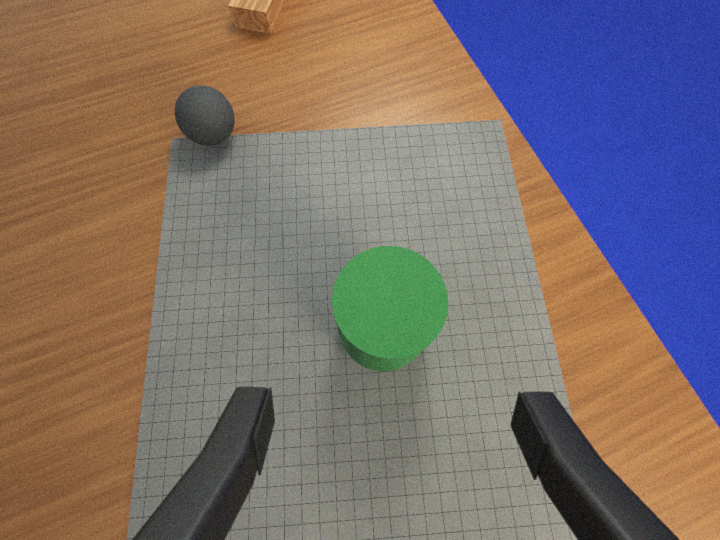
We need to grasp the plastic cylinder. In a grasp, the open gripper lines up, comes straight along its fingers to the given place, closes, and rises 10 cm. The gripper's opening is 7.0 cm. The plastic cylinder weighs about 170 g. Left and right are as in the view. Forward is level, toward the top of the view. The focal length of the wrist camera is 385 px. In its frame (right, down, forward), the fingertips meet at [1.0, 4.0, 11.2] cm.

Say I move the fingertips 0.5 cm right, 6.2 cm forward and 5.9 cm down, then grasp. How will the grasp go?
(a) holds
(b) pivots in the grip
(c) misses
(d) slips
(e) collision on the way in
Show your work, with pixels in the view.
Open fingertips: [319, 271] and [462, 273]
Their height above the table: 8.1 cm
Way in: clear.
Between the pads: nothing. They close 0.8 cm short of it.
Answer: c

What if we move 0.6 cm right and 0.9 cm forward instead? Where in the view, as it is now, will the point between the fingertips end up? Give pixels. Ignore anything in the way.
[411, 374]

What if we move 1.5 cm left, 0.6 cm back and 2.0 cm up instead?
[337, 433]

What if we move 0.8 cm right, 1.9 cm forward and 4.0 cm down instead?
[403, 357]
